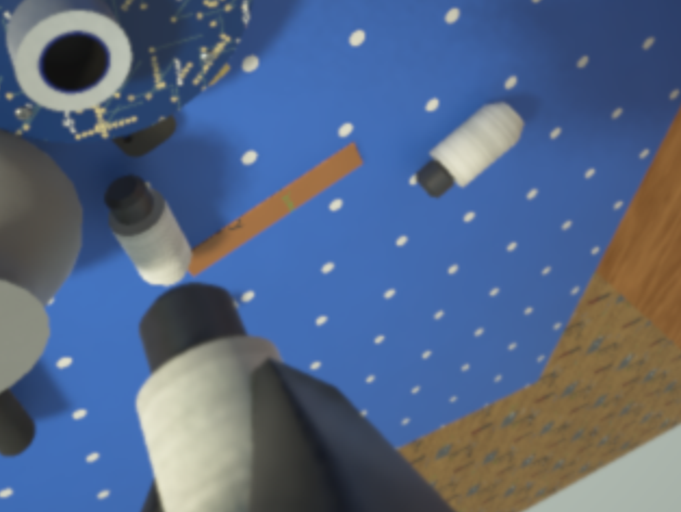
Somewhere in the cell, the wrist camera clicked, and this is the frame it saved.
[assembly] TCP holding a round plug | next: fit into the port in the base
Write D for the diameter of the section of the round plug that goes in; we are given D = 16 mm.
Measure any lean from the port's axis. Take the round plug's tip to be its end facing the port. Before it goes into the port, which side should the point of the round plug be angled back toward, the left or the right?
It should be angled back toward the left.
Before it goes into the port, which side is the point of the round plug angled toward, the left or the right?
It's angled toward the right.
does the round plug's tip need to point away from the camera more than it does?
yes
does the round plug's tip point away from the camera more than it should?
no
